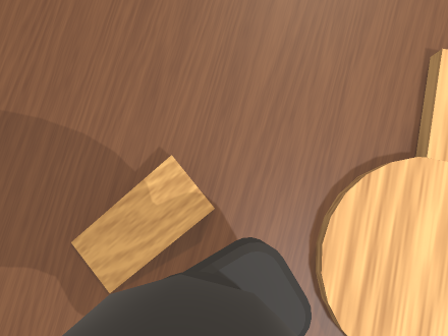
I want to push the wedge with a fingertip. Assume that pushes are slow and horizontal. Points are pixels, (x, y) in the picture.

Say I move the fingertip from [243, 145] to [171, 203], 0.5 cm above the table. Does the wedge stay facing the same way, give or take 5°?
Yes
